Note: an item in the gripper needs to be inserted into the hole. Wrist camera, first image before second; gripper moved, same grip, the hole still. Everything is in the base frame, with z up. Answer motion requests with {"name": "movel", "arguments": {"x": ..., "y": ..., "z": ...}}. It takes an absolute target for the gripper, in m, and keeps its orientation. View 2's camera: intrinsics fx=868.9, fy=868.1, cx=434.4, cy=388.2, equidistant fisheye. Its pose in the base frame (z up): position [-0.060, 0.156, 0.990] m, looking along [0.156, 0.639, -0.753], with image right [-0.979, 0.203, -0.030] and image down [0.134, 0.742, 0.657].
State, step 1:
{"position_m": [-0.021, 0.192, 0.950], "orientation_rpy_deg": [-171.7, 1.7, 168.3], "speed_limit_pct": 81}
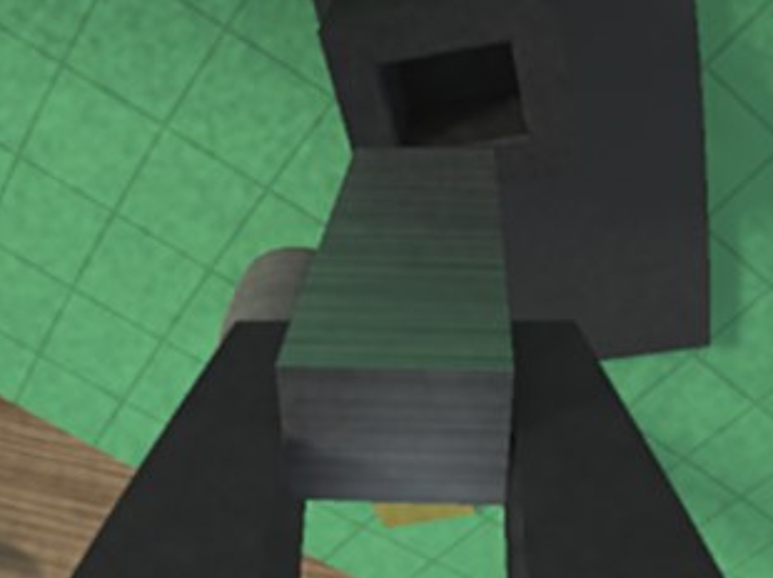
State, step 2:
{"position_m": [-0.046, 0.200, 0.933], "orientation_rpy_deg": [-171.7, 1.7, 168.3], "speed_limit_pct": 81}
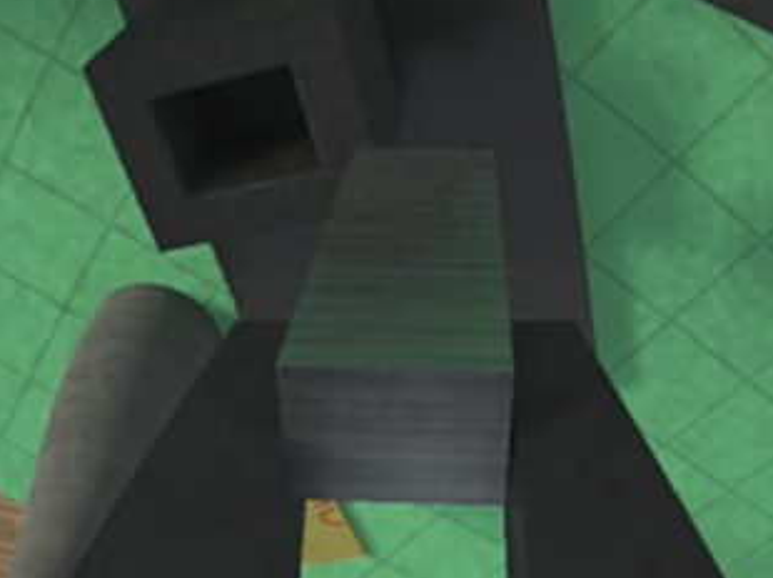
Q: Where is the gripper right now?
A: [-0.046, 0.200, 0.933]
